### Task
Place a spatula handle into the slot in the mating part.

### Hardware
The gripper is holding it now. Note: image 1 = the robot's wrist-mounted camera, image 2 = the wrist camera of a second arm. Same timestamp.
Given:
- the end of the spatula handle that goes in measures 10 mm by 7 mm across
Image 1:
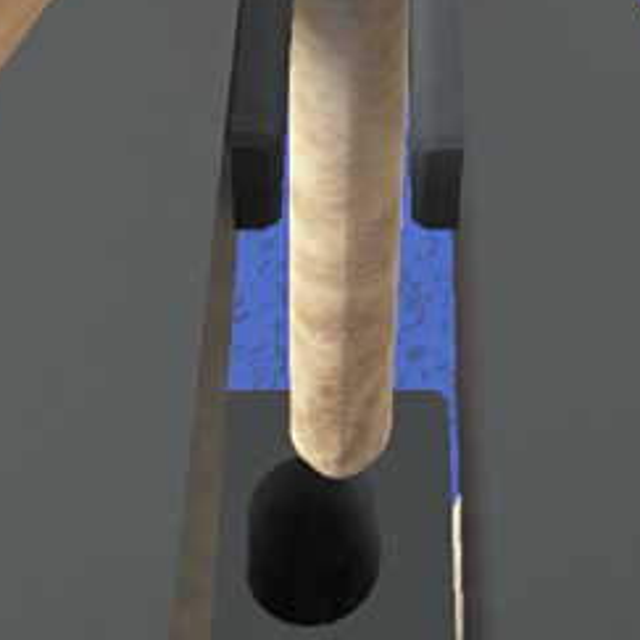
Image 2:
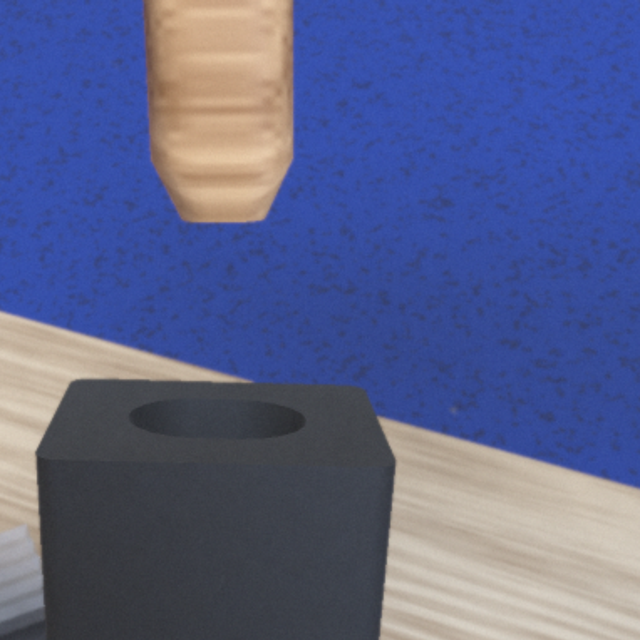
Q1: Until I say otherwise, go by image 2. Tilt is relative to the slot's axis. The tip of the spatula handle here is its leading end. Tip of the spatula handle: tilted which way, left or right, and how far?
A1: 2.6° to the right

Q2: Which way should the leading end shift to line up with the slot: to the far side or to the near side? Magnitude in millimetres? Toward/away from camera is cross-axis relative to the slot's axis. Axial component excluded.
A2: 1.9 mm to the near side

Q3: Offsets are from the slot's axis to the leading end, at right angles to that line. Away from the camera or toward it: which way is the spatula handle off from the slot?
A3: away
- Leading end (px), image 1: (340, 439)
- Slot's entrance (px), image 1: (313, 537)
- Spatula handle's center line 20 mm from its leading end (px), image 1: (344, 261)
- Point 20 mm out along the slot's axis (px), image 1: (313, 392)
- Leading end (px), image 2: (223, 218)
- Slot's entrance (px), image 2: (217, 417)
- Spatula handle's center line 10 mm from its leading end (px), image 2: (219, 64)
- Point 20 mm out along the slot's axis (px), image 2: (223, 132)
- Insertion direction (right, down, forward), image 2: [-0.03, 0.90, 0.43]
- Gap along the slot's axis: 14.2 mm
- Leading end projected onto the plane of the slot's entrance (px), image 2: (219, 410)
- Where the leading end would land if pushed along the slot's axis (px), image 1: (338, 538)

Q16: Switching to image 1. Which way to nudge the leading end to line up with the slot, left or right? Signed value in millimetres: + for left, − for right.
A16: +1.9

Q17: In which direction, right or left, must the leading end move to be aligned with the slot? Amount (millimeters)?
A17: 1.9 mm left
